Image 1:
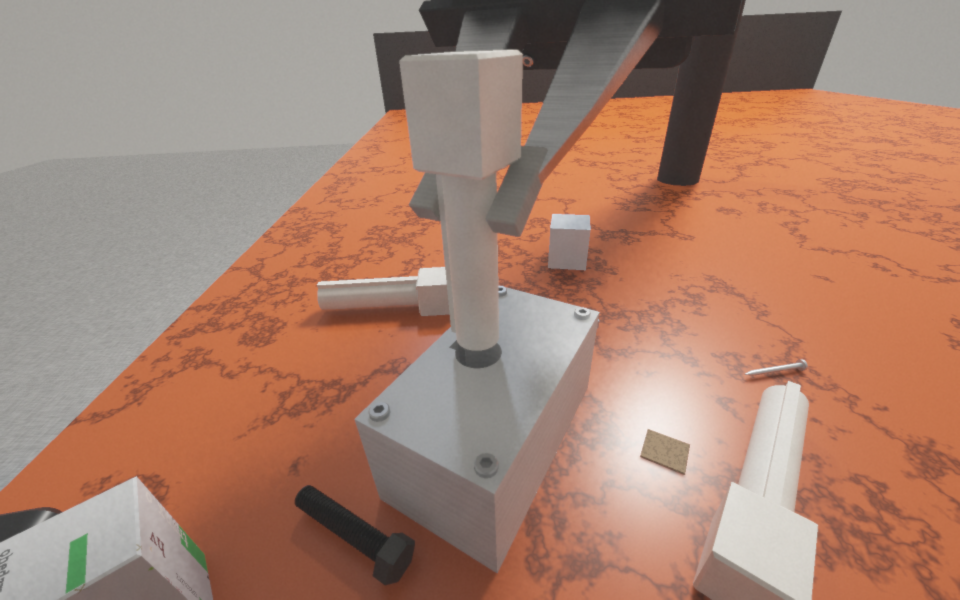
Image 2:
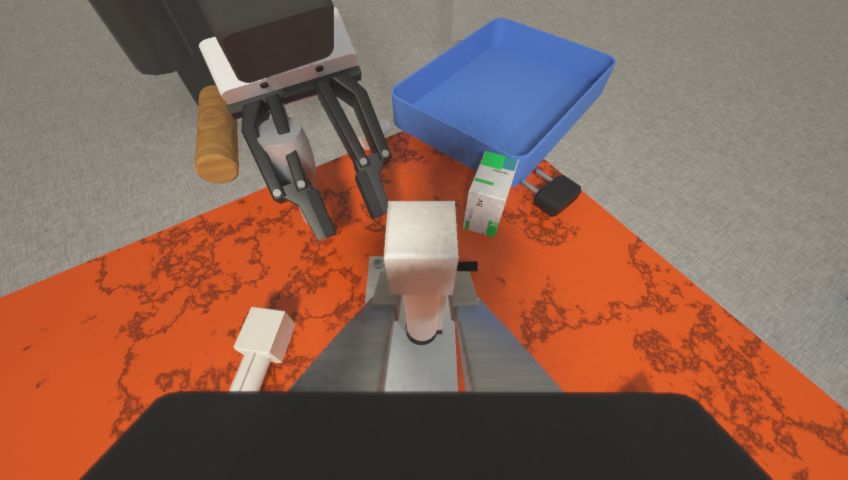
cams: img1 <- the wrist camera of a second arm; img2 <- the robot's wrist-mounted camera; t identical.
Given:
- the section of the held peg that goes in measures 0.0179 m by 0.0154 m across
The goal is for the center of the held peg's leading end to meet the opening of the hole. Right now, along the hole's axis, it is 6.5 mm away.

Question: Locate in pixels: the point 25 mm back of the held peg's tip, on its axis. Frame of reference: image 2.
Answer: [422, 306]
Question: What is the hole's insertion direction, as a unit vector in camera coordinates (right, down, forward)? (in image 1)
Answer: [0.04, 0.84, 0.55]
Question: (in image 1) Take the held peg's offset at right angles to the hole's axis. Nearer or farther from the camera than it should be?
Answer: farther
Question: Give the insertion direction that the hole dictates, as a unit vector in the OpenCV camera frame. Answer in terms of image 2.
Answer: [0.00, 0.56, 0.83]
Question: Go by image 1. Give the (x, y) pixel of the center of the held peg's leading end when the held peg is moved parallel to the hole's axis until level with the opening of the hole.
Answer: [478, 350]
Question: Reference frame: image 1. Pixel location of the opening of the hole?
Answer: [478, 352]
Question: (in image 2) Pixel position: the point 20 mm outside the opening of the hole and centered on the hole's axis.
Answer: [421, 314]
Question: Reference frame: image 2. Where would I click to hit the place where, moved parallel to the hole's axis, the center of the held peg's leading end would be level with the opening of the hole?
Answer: [422, 330]
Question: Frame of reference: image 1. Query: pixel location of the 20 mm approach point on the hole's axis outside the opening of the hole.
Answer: [475, 307]
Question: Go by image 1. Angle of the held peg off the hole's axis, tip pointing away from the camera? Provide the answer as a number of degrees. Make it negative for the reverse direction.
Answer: 0
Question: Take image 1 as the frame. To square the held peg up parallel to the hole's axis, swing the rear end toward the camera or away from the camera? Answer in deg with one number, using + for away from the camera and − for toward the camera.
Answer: 0
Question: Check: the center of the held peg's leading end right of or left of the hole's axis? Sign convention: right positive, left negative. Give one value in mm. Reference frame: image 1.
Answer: 0.1
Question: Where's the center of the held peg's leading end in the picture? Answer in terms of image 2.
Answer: [422, 326]
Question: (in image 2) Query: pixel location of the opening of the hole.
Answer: [421, 328]
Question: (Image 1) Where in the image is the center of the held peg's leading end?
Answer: [477, 336]
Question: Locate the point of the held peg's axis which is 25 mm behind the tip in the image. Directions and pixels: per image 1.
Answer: [474, 276]
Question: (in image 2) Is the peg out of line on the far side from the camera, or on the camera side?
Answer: On the camera side, 0.8 mm.
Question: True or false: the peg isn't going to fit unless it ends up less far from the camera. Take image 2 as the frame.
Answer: False
